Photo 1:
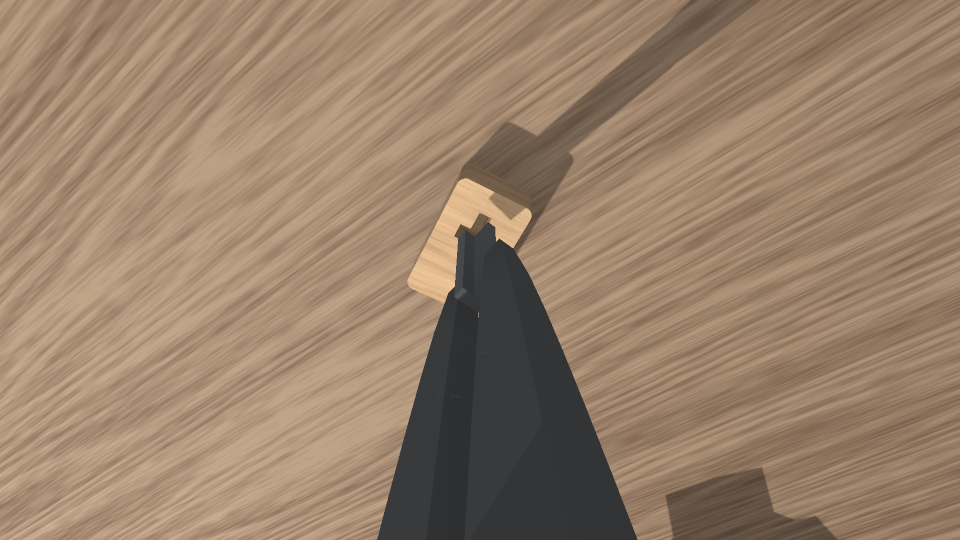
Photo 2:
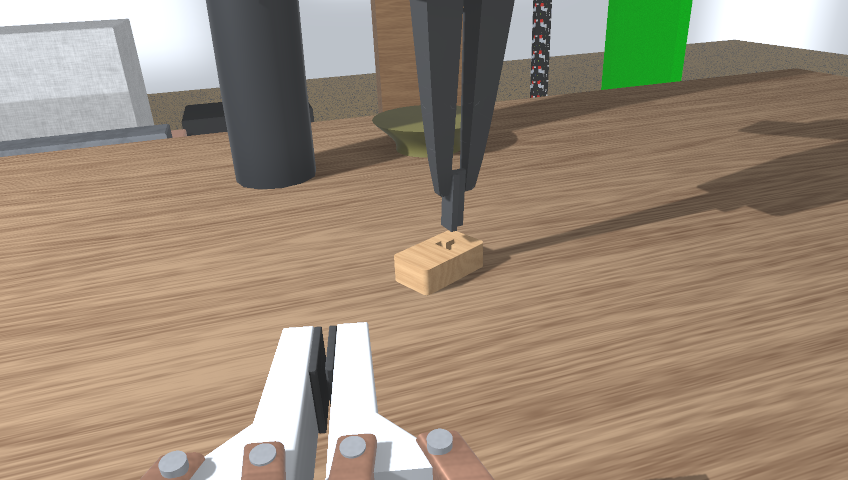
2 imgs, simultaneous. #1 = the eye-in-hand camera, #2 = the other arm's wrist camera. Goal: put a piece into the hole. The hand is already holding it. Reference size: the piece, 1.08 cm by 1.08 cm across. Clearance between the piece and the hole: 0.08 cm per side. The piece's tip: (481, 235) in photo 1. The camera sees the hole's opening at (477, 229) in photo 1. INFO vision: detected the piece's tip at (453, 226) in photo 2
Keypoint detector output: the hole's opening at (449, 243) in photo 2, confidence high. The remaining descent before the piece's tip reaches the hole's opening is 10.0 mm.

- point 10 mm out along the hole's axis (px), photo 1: (475, 242)
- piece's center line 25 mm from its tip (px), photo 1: (481, 276)
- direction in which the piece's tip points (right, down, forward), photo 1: [0.00, -0.52, 0.85]
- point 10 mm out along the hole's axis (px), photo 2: (449, 227)
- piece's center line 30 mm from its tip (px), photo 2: (456, 178)
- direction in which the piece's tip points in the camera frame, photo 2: [-0.02, 0.88, 0.47]
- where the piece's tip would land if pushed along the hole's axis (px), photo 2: (454, 241)
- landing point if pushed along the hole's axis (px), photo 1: (483, 223)
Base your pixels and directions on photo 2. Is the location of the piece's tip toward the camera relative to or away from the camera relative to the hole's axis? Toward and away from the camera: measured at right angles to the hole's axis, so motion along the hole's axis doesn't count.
away
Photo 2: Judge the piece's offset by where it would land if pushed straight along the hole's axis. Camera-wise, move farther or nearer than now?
Nearer
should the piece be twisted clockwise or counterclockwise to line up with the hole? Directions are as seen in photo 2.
counterclockwise
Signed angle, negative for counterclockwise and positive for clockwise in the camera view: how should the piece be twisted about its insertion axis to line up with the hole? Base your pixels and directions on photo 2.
-12.2°
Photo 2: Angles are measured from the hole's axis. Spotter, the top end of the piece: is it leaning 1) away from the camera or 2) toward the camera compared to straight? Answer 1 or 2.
2
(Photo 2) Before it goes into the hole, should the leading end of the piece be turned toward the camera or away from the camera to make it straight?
toward
